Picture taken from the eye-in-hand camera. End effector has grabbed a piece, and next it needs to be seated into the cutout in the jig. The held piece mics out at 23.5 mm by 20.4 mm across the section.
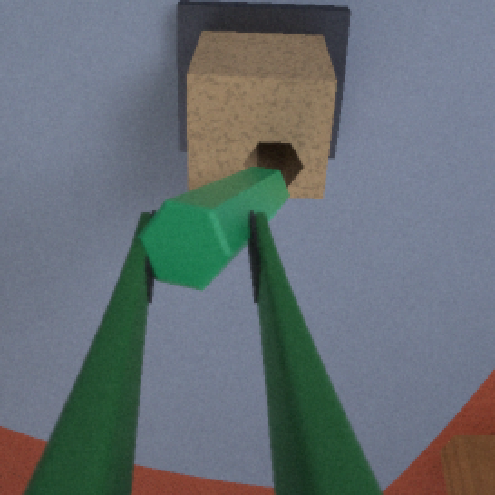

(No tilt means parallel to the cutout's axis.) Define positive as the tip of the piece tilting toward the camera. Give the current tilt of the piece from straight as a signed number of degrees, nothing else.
-27
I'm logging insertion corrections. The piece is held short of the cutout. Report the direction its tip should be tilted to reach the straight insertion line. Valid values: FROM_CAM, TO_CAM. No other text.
TO_CAM
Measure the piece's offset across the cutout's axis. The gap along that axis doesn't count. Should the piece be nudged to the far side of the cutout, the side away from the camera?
No
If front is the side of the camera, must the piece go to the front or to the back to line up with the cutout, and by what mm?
To the front, 5.1 mm.
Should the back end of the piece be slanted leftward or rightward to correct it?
It should be slanted rightward.
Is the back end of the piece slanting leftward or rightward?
It slants leftward.
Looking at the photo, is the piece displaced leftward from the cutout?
Yes
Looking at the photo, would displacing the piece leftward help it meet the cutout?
No
